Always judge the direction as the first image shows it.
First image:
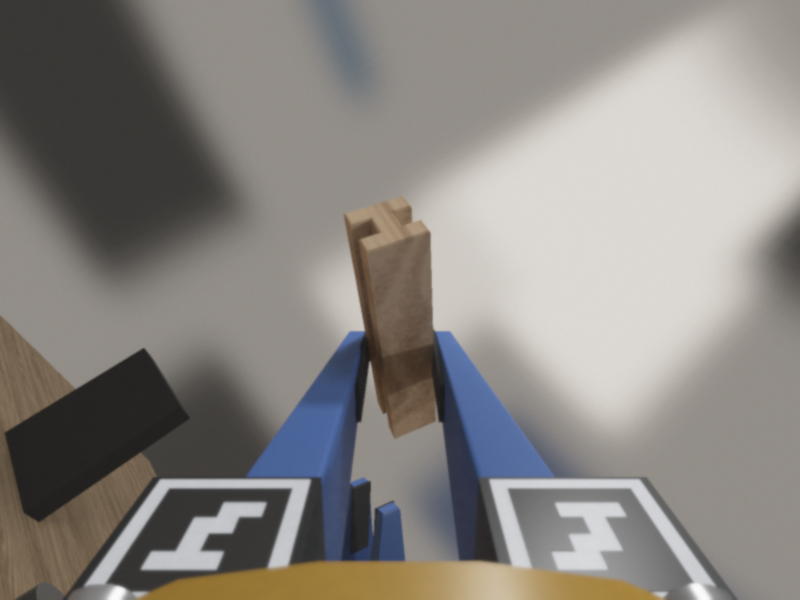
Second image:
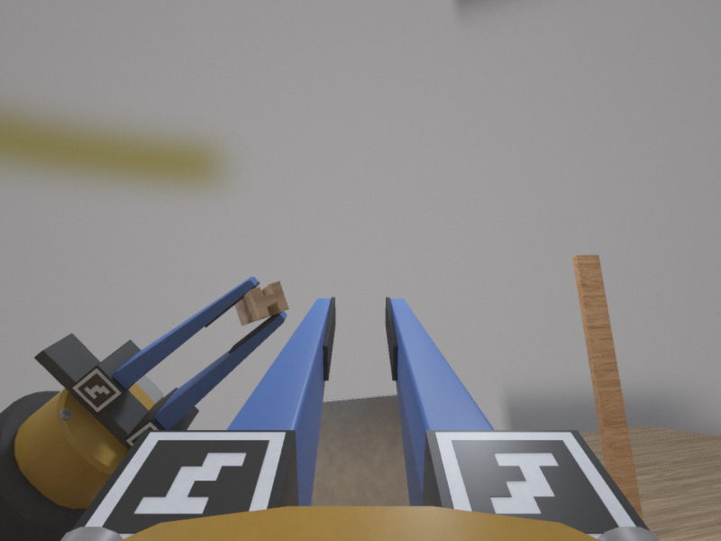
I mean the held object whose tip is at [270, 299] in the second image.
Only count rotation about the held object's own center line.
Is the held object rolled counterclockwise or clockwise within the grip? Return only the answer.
counterclockwise

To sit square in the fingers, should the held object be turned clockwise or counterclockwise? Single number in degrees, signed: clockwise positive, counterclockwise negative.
+23.3

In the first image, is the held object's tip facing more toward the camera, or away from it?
away
